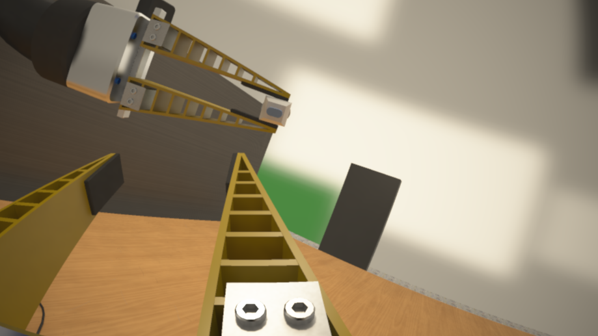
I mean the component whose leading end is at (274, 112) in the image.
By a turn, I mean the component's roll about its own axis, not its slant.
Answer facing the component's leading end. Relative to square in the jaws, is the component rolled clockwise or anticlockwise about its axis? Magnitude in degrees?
4° anticlockwise
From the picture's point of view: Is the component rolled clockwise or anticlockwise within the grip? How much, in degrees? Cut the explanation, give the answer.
4° anticlockwise
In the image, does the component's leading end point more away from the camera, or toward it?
toward
